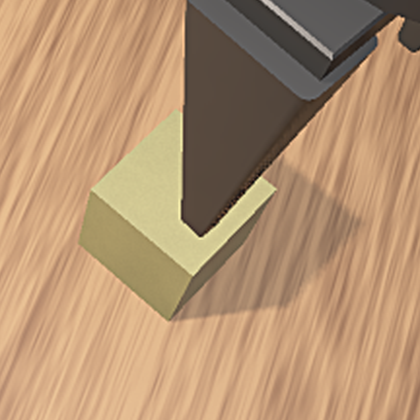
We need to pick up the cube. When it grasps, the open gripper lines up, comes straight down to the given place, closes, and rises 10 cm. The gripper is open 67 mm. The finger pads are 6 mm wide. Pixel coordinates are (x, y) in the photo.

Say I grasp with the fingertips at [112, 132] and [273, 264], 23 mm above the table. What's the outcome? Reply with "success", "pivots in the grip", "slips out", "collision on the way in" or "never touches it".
success
